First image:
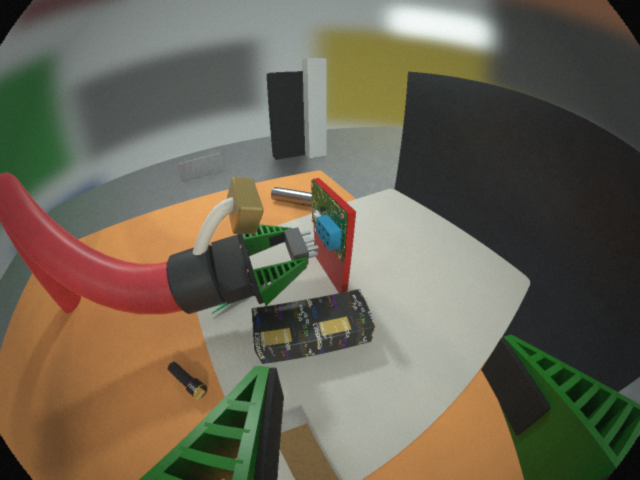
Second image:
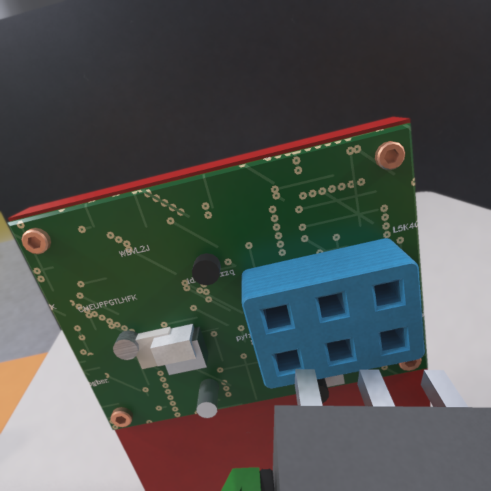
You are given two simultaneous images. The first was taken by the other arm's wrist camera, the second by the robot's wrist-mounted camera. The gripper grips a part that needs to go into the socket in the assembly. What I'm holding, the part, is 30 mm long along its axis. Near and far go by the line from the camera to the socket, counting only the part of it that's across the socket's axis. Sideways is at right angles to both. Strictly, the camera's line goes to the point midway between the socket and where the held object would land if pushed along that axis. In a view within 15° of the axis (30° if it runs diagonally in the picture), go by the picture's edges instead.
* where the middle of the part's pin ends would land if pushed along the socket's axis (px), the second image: (347, 360)
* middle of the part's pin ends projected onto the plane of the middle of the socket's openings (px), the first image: (323, 240)
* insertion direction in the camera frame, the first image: [0.91, -0.26, 0.31]
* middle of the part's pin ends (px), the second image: (364, 400)
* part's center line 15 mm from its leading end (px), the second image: (390, 475)
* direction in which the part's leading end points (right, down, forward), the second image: [0.02, -0.39, 0.92]
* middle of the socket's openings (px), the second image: (336, 330)
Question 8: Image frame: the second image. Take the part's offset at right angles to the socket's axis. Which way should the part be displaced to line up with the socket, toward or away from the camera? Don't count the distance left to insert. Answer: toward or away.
toward
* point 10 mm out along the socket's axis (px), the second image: (349, 360)
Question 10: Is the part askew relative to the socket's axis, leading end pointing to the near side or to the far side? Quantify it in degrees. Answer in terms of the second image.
near side, 1 deg
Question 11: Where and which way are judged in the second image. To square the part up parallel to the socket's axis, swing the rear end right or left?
right
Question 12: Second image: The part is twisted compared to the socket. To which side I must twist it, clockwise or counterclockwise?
Counterclockwise
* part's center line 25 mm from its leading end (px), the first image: (293, 248)
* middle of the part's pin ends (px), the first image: (313, 242)
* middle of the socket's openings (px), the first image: (322, 233)
